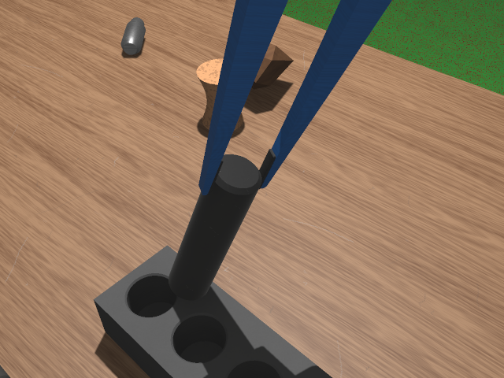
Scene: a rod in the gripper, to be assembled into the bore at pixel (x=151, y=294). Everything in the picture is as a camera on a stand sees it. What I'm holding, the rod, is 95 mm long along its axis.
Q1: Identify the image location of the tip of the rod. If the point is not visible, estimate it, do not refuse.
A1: (188, 283)

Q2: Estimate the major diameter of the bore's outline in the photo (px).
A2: 51

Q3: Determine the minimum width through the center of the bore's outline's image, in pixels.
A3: 40

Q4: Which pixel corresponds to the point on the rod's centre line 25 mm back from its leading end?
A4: (199, 258)

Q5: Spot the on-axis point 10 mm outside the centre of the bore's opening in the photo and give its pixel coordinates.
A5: (149, 283)

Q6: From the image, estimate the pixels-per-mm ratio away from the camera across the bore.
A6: 1.5

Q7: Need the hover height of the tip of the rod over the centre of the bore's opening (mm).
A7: 4.2

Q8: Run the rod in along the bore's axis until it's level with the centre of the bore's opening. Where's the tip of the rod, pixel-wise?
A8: (189, 287)

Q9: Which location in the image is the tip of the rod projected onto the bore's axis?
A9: (150, 290)

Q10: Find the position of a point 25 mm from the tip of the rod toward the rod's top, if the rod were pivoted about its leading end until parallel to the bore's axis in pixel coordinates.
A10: (184, 254)

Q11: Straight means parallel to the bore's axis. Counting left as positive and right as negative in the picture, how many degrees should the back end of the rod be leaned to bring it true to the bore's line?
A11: 16°

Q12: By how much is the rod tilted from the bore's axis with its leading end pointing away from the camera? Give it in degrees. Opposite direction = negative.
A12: 9
